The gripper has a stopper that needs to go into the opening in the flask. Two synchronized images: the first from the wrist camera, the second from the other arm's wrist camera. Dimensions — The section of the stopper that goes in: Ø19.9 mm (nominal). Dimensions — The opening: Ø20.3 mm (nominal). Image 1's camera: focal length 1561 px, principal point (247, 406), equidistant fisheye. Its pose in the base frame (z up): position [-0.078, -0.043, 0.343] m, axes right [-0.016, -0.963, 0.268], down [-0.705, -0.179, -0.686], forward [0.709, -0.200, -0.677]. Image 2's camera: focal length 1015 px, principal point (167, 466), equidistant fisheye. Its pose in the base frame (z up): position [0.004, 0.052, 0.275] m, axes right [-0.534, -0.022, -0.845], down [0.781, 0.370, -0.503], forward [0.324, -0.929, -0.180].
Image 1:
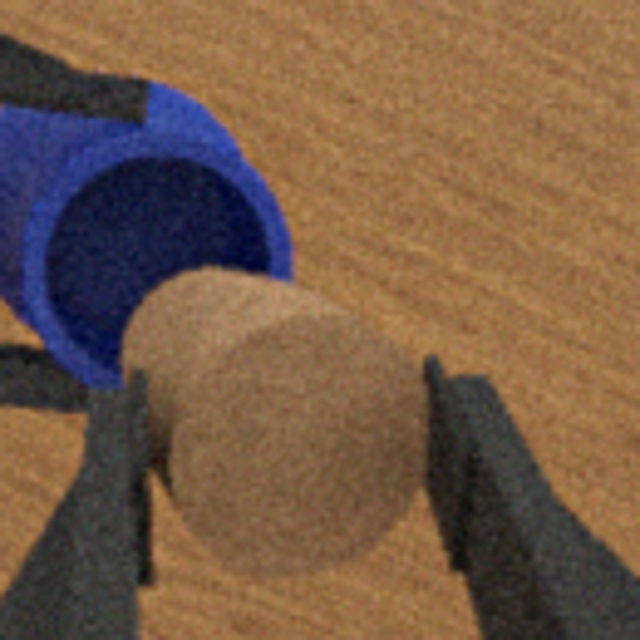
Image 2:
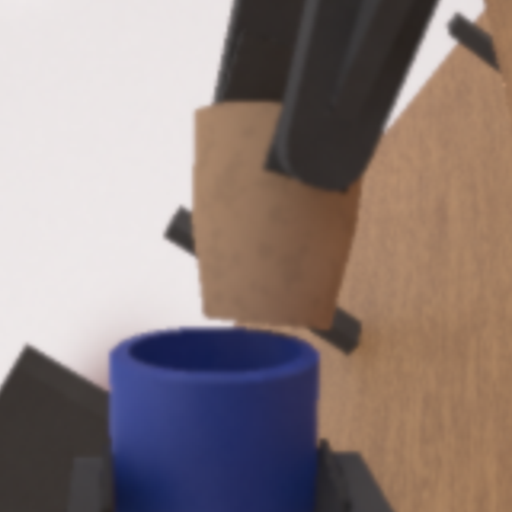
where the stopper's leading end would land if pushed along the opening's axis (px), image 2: (266, 337)
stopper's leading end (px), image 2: (266, 322)
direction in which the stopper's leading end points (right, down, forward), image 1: [-0.33, -0.32, 0.89]
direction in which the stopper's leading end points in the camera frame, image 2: [-0.07, 0.98, 0.18]
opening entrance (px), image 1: (158, 268)
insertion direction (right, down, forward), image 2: [0.01, 0.93, 0.36]
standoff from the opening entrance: 2 mm
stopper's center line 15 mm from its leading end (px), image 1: (262, 407)
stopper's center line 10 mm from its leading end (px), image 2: (272, 240)
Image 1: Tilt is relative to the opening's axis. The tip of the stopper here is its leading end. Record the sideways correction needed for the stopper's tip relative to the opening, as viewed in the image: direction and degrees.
Right, 10°
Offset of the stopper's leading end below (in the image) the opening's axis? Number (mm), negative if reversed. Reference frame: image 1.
7
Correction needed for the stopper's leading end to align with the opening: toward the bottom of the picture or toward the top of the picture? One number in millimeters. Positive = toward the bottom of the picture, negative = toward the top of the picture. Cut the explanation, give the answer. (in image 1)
-7
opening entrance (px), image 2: (214, 349)
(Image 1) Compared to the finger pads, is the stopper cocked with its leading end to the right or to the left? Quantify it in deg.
left, 15 degrees
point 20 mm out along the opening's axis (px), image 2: (214, 176)
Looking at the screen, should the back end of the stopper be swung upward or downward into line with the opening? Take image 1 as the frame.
upward
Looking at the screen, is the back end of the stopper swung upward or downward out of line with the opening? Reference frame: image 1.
downward
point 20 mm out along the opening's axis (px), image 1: (187, 304)
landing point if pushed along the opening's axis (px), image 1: (202, 349)
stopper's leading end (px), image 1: (205, 353)
